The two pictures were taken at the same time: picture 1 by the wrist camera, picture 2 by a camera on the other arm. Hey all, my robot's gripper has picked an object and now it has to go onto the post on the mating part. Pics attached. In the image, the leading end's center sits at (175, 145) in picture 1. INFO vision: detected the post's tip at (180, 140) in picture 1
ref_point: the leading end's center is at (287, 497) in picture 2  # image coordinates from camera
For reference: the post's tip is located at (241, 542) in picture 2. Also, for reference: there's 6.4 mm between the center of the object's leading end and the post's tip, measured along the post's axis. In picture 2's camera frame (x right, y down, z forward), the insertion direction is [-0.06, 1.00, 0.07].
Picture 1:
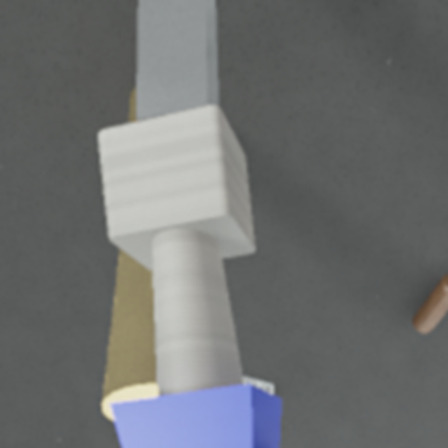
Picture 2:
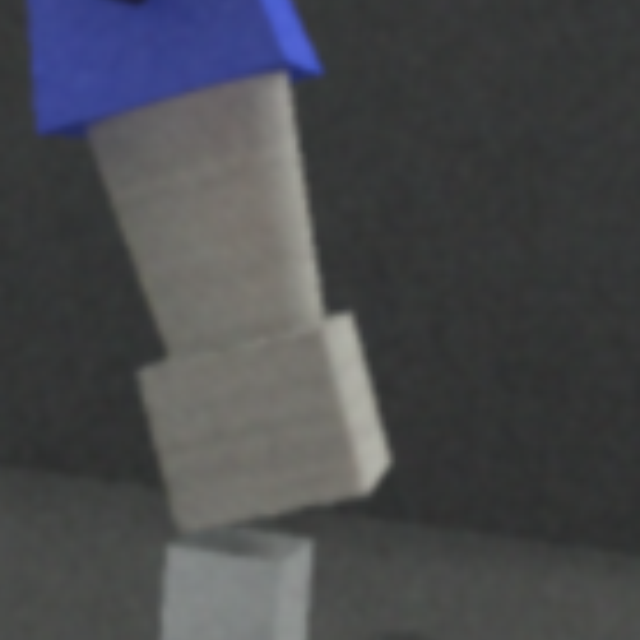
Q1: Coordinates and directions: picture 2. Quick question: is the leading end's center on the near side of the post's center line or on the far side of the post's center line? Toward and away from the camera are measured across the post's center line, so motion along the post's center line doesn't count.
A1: Near side
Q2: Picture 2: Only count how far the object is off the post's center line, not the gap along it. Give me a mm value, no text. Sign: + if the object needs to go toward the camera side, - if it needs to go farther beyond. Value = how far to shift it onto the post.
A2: -1.8
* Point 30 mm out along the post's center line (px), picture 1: (181, 267)
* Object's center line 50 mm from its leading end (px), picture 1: (203, 404)
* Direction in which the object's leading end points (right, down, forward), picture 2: [0.25, 0.97, -0.03]
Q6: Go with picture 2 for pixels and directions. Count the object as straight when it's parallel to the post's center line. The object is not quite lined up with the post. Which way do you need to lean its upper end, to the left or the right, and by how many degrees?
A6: To the right, 18°
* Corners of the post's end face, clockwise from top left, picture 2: (167, 545), (204, 523), (312, 539), (280, 563)
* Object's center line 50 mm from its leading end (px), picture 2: (183, 96)
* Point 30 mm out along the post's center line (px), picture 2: (257, 298)
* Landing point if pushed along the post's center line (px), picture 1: (175, 119)
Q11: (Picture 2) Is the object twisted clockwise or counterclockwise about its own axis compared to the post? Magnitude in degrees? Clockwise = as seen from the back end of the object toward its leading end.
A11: Counterclockwise, 6°
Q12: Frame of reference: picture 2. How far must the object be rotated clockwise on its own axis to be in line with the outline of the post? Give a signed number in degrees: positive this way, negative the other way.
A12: 6
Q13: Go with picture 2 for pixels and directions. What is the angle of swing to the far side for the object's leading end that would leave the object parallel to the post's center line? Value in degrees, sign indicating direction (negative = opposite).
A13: 3
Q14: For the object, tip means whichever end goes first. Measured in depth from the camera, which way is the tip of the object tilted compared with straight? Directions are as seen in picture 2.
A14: Toward the camera
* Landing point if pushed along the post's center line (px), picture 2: (283, 549)
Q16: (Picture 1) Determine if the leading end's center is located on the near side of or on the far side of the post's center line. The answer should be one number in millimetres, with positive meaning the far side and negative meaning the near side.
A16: -5.4
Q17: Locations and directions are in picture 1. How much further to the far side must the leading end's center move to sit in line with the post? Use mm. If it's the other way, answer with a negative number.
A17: 5.4
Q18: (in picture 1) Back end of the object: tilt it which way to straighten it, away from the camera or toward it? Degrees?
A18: Toward the camera, 18°
